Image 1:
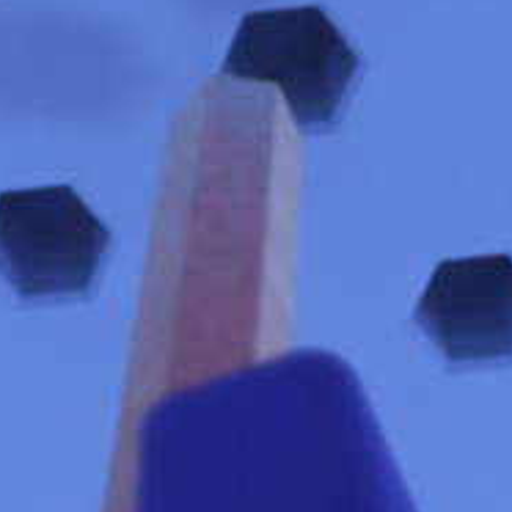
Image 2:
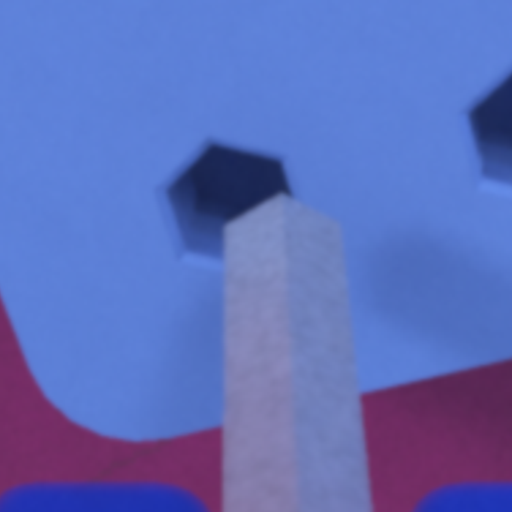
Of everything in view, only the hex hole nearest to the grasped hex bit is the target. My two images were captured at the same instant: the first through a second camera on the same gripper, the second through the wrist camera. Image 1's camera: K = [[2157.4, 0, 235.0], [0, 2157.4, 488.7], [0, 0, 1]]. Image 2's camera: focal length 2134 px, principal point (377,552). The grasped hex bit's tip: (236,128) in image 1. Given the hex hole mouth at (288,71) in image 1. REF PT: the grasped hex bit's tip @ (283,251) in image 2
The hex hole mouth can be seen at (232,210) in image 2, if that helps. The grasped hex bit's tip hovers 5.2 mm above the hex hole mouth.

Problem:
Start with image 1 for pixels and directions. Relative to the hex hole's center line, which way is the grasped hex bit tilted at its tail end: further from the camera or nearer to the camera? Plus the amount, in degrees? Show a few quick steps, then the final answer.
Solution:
If it were straight, the grasped hex bit would be seen about 23° from end-on
It's seen about 25° from end-on
Its tail end leans 25 - 23 = 2° further from the camera, so its tip points nearer to the camera
Answer: further, 2°
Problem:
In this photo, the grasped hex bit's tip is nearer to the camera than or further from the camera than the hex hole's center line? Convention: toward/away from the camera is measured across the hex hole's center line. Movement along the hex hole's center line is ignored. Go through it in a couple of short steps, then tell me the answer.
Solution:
Image 1: tip at (236,128), hex hole at (288,71)
Image 2: tip at (283,251), hex hole at (232,210)
Let g be the gap along the axis, d the offset away from image 1's camera, and s the offset to the right in image 1
s ≈ -2.8 mm
In image 1 it looks 2.8 mm out along the axis: 0.37 g + 0.93 d + 0.03 s = 2.8
In image 2 it looks 1.7 mm out along the axis: 0.41 g - 0.9 d - 0.18 s = 1.7
Solving: g = 5.2 mm, d = 1.0 mm
Answer: further
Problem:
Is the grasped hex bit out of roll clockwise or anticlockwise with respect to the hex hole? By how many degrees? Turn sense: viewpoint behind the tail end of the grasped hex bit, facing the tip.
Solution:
clockwise, 15°
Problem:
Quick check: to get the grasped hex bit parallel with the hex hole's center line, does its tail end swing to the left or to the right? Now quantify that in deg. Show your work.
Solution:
Tip at (236,128)
20 mm back along its center line: (214,324)
If it were straight, that would be at (236,310)
The difference has a component of 22.5 px to the left
At about 22.64 px/mm, that's 22.5 / 22.64 = 1.0 mm
Its tail end leans asin(1.0 / 20) = 3° that way, so its tip points to the right
Answer: right, 3°
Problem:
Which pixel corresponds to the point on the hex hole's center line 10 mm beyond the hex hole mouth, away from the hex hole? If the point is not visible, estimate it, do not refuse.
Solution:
(292,147)
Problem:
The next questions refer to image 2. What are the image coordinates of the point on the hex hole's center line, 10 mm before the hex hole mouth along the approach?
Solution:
(221,290)
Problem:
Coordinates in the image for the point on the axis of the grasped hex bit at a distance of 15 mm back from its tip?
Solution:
(290,382)
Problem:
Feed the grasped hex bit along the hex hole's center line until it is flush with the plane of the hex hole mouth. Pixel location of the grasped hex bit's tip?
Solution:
(286,211)
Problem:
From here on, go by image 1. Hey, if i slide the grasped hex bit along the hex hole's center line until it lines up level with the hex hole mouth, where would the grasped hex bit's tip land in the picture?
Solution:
(236,89)
